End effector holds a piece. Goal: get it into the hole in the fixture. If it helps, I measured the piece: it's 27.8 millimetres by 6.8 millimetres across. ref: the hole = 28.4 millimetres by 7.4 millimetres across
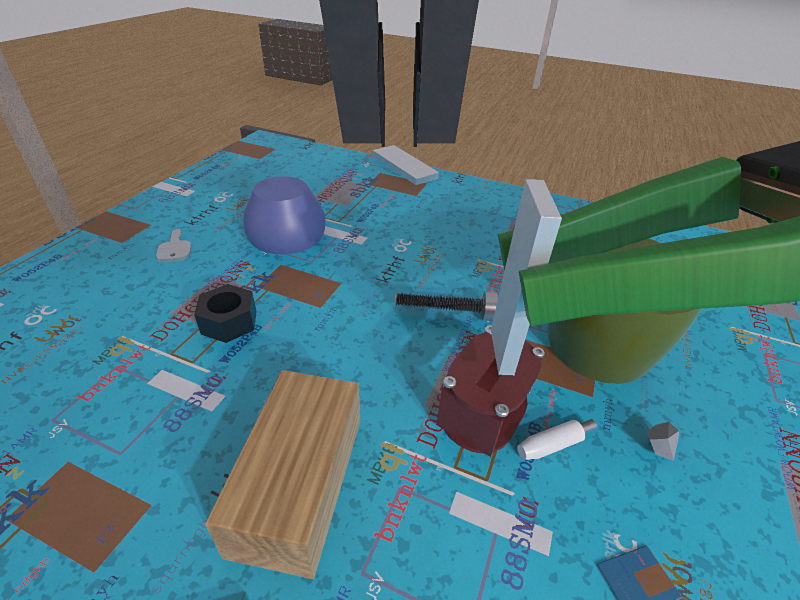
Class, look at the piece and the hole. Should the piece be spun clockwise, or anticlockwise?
clockwise

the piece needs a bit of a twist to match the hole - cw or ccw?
cw

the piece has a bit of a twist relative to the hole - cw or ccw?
ccw

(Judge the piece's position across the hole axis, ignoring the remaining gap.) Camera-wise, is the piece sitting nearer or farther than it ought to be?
nearer

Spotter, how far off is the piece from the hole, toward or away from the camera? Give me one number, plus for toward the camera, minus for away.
+4.9 mm

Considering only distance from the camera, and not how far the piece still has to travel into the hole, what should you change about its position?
Move it farther from the camera

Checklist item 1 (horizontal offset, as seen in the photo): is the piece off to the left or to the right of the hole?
Right
